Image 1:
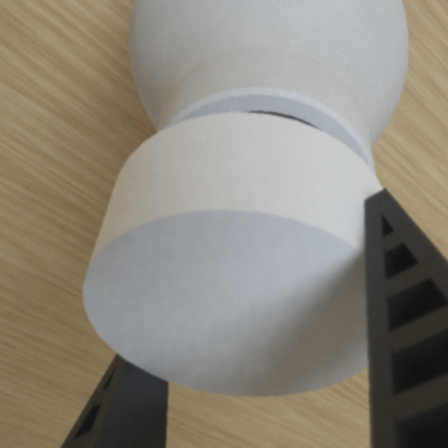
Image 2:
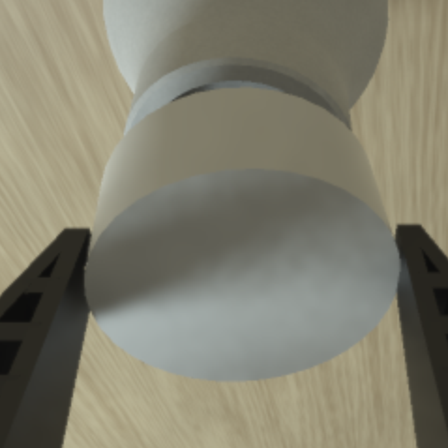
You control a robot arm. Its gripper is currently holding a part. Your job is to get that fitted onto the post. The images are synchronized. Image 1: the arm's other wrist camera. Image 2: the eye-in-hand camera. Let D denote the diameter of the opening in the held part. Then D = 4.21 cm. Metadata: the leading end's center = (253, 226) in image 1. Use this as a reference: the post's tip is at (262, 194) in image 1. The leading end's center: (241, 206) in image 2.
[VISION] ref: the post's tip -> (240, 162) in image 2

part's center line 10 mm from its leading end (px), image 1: (248, 271)
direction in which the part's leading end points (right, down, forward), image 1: [0.02, -0.77, 0.64]
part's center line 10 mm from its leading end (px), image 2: (244, 247)
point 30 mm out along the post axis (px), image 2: (232, 294)
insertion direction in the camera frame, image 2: [-0.03, -0.72, 0.69]
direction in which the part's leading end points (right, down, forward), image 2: [-0.11, -0.68, 0.72]
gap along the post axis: 9.8 mm
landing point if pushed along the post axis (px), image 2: (243, 168)
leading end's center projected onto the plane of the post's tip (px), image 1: (255, 190)

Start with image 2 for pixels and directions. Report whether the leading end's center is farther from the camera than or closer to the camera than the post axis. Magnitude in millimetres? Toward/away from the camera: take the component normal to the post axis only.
1.4 mm farther

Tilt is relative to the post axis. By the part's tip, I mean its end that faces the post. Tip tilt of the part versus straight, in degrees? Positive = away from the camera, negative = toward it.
+3.2°
